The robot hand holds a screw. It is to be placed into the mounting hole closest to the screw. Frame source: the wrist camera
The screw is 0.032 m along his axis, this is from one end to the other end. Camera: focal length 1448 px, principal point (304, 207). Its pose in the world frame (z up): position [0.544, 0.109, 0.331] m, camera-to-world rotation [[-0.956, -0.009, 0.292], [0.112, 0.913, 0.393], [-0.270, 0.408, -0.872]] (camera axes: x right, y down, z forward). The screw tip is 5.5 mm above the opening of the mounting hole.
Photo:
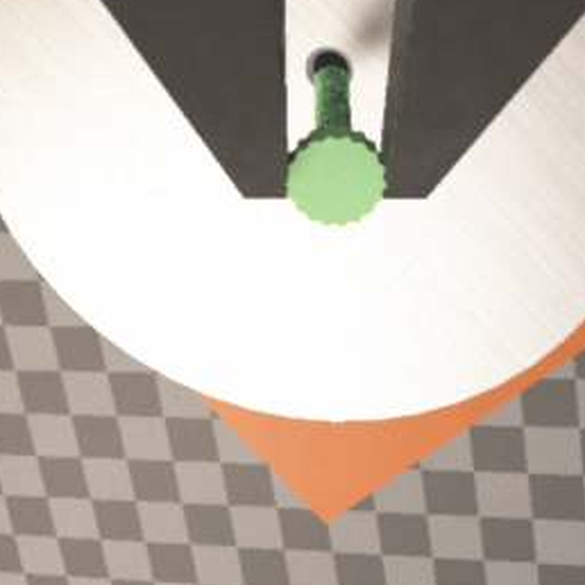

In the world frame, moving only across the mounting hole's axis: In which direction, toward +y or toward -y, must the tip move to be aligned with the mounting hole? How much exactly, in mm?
0 mm
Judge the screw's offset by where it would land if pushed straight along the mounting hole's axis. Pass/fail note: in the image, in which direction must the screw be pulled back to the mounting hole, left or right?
Left
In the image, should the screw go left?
Yes
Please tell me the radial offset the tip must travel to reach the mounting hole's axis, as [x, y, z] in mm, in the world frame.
[1.8, 0.2, 0.0]
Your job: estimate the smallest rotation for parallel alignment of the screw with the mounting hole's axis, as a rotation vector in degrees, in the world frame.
[4, 15, 0]
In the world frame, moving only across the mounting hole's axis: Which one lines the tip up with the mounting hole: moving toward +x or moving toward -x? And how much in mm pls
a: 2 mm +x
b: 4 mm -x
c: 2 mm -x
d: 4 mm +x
a
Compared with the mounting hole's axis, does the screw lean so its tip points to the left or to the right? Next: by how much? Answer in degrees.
16° left
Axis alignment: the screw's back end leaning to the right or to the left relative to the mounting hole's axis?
Right
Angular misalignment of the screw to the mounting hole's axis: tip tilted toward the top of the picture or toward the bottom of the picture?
Up
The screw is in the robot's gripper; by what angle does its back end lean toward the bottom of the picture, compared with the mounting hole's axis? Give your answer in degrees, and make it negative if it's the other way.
2
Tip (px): (331, 81)
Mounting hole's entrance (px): (329, 70)
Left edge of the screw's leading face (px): (313, 81)
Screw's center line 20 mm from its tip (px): (334, 141)
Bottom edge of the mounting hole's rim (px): (329, 88)
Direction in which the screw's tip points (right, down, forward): [0.00, -0.45, 0.89]
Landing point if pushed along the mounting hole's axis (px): (341, 68)
